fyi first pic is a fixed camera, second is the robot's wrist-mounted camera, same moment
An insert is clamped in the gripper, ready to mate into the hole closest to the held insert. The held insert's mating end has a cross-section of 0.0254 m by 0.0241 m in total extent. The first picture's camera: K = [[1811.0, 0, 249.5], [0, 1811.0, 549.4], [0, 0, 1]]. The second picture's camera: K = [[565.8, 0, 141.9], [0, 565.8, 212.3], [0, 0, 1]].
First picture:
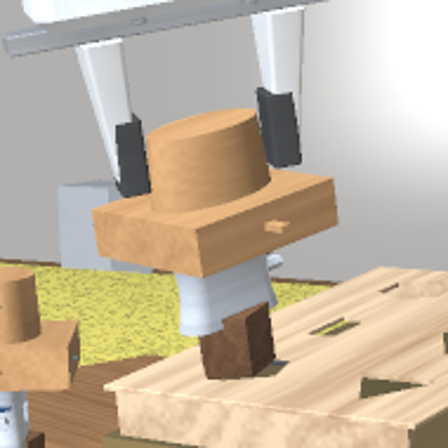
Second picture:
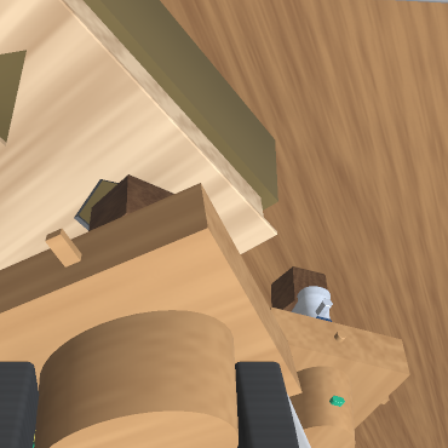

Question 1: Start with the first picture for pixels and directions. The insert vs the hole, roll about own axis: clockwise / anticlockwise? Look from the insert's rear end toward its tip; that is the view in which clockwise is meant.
Clockwise
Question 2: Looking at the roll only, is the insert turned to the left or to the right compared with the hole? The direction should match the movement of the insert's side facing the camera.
Left
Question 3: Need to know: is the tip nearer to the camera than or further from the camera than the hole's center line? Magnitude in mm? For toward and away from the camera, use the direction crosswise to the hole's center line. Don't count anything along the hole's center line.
Nearer, 5.5 mm
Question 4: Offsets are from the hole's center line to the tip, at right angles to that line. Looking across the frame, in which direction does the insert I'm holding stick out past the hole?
To the left.
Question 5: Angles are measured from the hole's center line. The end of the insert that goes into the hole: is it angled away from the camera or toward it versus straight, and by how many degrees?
Away from the camera, 4.5°
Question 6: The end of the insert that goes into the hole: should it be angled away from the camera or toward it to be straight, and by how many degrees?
Toward the camera, 4.5°
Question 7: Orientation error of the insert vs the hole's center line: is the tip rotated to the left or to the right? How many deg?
Right, 3.1 degrees
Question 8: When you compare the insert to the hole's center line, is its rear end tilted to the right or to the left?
Left
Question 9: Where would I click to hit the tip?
(236, 367)
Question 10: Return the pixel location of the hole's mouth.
(247, 368)
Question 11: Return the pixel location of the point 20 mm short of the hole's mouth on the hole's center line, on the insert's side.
(242, 310)
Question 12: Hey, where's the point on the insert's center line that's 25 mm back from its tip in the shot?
(226, 295)
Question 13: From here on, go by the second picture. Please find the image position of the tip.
(136, 210)
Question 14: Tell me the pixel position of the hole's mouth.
(121, 216)
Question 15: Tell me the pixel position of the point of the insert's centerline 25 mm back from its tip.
(135, 263)
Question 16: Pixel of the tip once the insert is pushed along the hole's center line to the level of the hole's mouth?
(136, 205)
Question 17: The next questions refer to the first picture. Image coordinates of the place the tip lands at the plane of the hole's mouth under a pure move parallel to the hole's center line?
(237, 373)
